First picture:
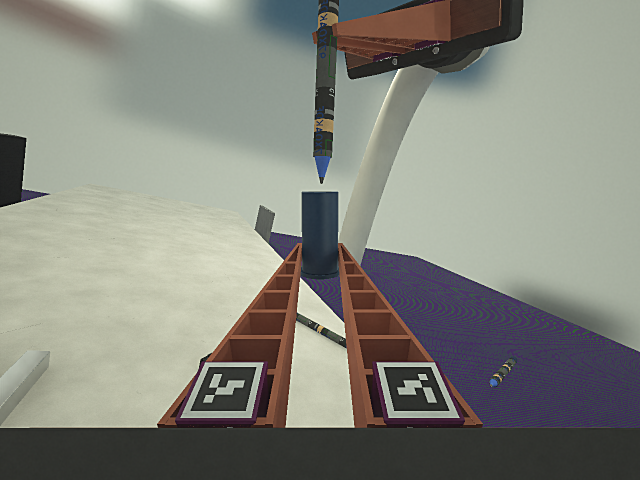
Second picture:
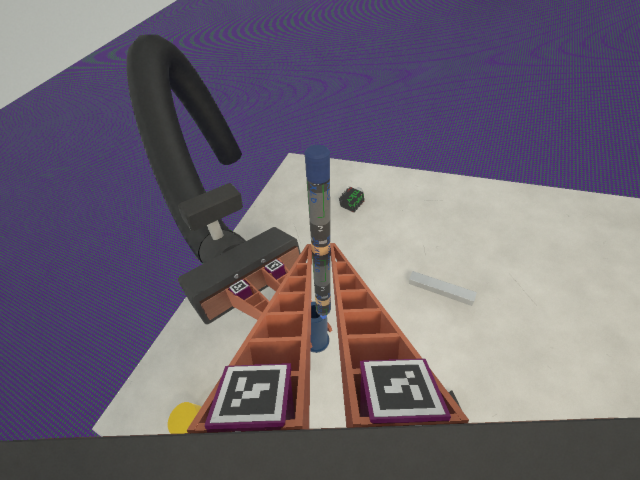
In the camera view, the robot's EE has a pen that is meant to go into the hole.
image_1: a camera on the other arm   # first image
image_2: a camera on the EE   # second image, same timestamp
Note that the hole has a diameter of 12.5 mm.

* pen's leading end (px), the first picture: [321, 184]
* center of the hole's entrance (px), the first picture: [320, 191]
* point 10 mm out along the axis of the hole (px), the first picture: [320, 172]
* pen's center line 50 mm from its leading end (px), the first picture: [325, 91]
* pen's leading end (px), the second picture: [323, 319]
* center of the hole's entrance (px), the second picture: [314, 311]
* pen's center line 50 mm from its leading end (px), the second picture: [322, 280]
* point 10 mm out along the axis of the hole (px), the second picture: [313, 304]
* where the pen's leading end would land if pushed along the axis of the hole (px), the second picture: [323, 322]
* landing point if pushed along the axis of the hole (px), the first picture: [321, 191]
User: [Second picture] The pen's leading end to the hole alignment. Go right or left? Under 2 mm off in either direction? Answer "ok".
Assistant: left
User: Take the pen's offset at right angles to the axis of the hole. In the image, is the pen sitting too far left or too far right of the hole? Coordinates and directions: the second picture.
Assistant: Right
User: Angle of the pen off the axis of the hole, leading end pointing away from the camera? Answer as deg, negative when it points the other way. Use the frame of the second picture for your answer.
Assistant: 4
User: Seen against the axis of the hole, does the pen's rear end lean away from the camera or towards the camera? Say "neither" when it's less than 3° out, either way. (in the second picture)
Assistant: towards
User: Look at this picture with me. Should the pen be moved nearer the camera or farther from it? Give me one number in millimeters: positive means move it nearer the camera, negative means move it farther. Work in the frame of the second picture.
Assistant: -10 mm
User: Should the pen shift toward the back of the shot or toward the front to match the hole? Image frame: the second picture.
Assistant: Toward the back
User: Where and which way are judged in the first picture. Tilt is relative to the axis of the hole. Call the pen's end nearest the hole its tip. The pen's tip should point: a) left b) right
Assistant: b
